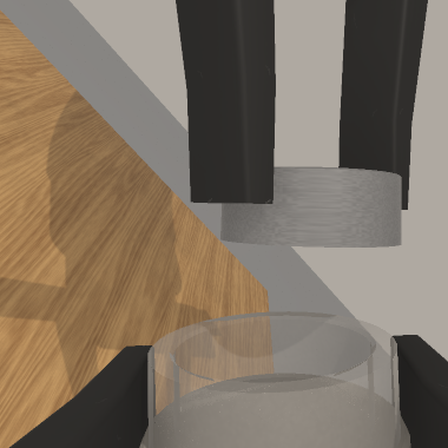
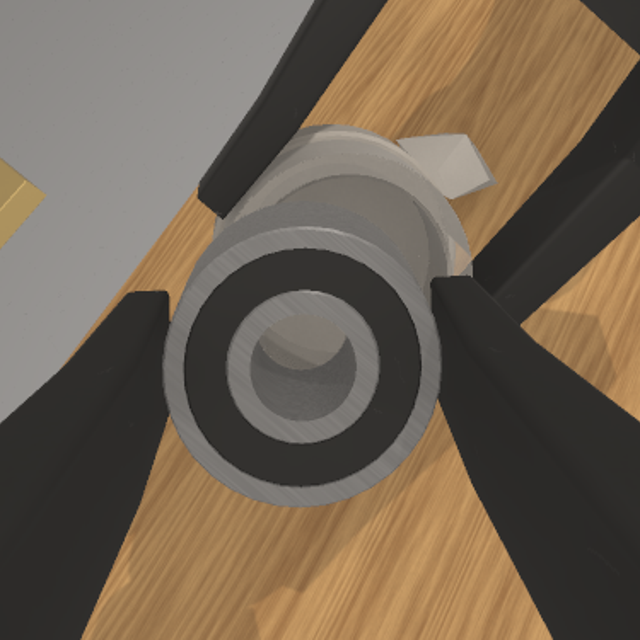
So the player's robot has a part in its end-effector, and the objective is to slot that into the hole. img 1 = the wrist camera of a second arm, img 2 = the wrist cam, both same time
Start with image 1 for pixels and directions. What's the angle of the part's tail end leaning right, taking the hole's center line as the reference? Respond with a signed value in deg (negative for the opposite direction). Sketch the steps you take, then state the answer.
Leading end at [309, 240]
10 mm back along its center line: [311, 188]
If it were straight, that would be at [308, 188]
The difference has a component of 2.8 px right
At about 5.16 px/mm, that's 2.8 / 5.16 = 0.5 mm
Its tail end leans asin(0.5 / 10) = 3° that way, so its leading end points left
Answer: +3
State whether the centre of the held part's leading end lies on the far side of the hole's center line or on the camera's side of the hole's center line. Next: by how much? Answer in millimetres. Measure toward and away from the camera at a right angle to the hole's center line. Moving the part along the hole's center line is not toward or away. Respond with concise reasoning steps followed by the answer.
Image 1: leading end at [309, 240], hole at [273, 342]
Image 2: leading end at [301, 323], hole at [347, 282]
Let g be the gap along the axis, d the offset away from image 1's camera, and s the offset to the right in image 1
s ≈ 7.3 mm
In image 1 it looks 17.8 mm out along the axis: 0.96 g + 0.29 d - 0.01 s = 17.8
In image 2 it looks -7.9 mm across the axis (right is positive): -0.91 d - 0.42 s = -7.9
Solving: g = 17.0 mm, d = 5.3 mm
Answer: 5.3 mm to the far side
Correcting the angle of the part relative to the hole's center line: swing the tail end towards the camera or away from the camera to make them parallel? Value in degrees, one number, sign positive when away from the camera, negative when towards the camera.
-3
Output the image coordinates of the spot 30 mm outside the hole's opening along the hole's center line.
[269, 173]
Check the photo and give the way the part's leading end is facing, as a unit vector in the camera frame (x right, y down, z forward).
[-0.03, 0.99, -0.12]
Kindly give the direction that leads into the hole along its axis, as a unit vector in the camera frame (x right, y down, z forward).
[0.03, 1.00, -0.07]
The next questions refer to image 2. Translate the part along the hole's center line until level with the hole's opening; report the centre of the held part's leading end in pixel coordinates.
[293, 278]
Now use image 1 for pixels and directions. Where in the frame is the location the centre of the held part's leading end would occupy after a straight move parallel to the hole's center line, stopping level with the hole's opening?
[312, 332]
